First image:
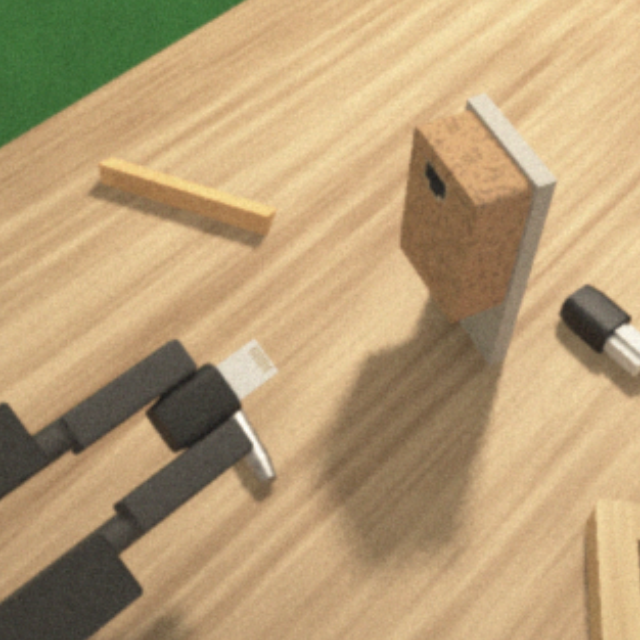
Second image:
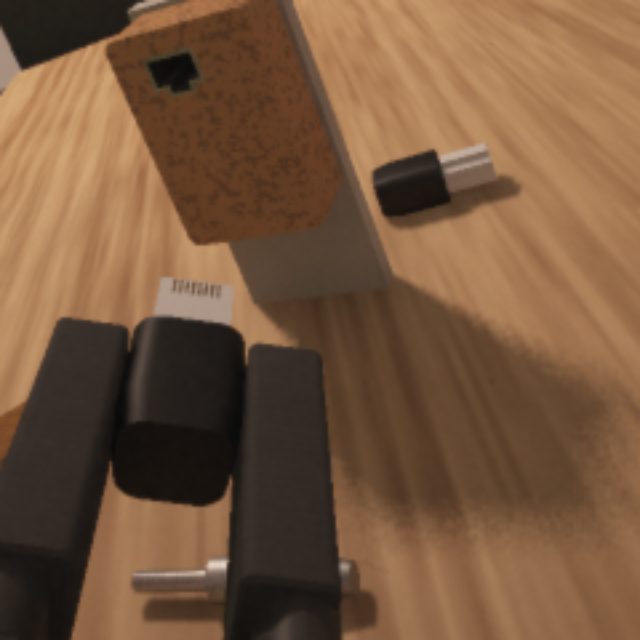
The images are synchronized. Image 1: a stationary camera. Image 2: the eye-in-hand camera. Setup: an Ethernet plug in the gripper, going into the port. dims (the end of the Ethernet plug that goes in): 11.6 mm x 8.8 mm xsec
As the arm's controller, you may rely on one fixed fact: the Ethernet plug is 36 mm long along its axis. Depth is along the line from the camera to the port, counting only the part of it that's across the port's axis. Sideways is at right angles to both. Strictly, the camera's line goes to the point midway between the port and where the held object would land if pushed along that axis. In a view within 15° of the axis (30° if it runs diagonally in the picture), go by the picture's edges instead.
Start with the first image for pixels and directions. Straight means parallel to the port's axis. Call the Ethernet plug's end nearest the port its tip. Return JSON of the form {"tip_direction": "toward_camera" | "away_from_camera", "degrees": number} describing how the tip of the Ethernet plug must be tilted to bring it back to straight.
{"tip_direction": "toward_camera", "degrees": 9}
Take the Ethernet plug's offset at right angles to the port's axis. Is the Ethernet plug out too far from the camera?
No
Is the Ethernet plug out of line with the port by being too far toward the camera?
Yes
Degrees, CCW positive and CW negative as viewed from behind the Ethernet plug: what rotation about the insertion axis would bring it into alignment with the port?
29°
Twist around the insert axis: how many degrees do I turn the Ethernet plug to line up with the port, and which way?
29°, counterclockwise
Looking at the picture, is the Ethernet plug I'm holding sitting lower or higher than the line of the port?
lower
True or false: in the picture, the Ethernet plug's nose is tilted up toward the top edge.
True
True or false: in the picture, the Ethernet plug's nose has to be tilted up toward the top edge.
False
